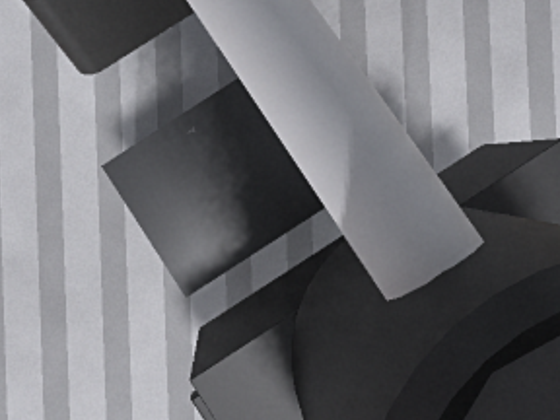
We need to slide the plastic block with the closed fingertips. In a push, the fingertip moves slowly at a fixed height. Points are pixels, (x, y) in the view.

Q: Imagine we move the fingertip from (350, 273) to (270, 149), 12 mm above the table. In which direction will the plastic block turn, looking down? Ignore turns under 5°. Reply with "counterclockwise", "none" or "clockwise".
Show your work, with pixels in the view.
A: In the view, it goes mostly up.
The center of mass is at (221, 179).
The push's line passes right of the center of mass.
Pushing up, right of the center of mass, turns it counterclockwise.
Answer: counterclockwise
